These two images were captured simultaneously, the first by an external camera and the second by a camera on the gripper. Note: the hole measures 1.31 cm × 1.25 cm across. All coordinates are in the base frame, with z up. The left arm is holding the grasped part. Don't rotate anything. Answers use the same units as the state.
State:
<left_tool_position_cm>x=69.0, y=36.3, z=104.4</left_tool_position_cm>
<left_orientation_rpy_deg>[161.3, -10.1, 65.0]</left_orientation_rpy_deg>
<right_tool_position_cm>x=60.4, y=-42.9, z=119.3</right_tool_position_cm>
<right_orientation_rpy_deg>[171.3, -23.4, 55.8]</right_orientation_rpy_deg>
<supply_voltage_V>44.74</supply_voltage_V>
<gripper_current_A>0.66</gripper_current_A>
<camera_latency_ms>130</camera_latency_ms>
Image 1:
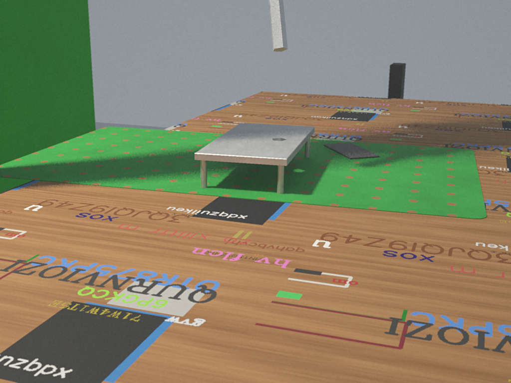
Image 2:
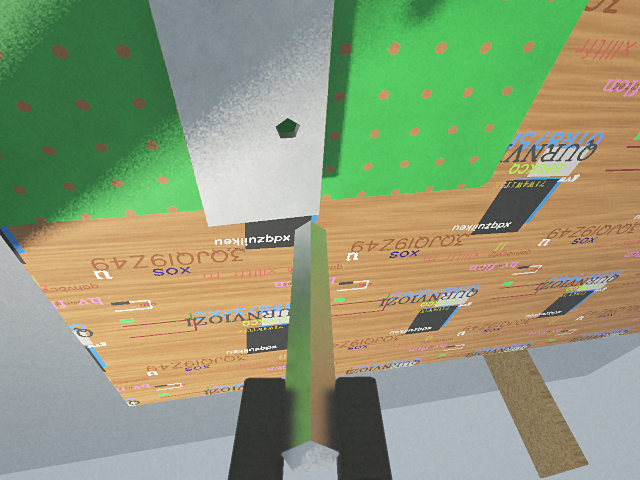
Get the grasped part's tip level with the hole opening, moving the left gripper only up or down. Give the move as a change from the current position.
x=0.0, y=0.0, z=-7.5
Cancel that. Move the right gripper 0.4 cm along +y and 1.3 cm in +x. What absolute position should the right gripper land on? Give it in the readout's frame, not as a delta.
x=61.7, y=-42.5, z=119.3
